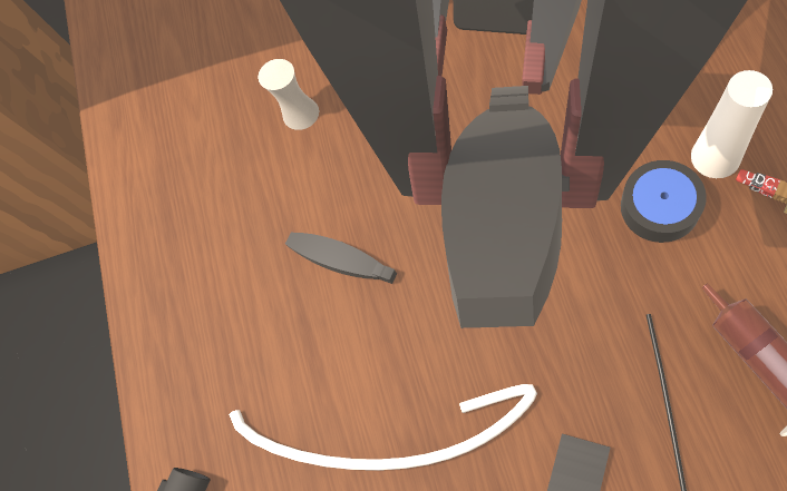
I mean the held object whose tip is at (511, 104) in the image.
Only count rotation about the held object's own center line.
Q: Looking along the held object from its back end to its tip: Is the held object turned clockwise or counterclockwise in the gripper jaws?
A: Counterclockwise
